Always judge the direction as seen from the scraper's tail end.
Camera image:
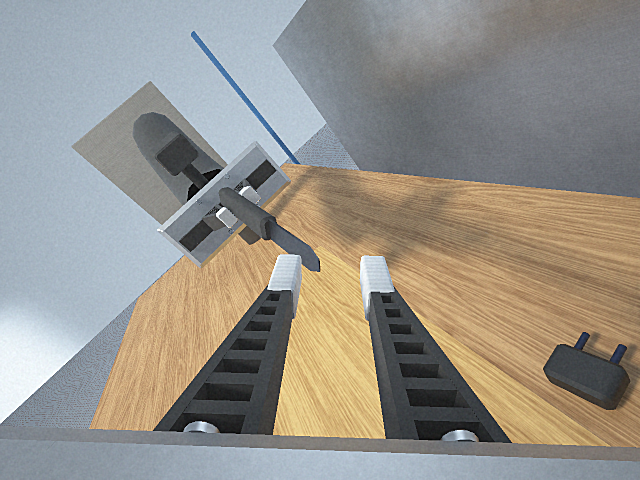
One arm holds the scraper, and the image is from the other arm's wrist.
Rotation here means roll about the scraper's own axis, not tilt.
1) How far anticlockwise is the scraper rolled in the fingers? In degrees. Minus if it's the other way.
31
